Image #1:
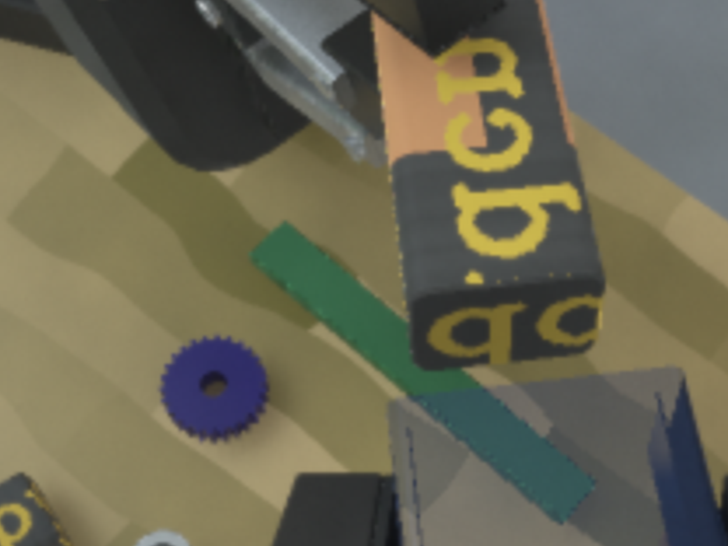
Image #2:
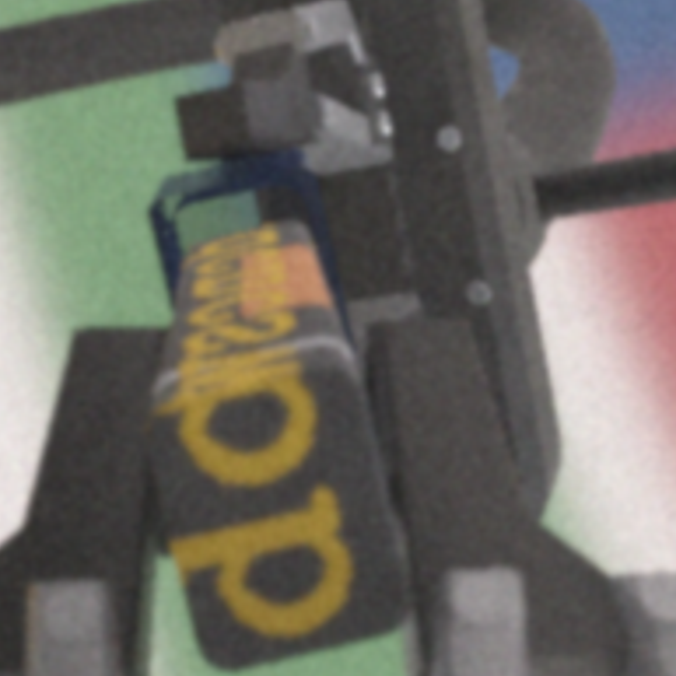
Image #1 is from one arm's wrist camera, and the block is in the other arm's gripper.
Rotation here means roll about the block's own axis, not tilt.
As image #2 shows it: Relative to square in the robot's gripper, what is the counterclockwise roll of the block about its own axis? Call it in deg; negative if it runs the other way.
11.9

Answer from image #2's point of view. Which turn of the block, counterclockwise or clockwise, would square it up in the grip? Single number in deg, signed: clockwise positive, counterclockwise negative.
11.9

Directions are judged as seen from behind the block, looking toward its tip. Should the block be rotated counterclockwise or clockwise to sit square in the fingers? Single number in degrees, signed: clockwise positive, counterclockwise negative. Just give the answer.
11.9

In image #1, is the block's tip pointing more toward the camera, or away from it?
Toward
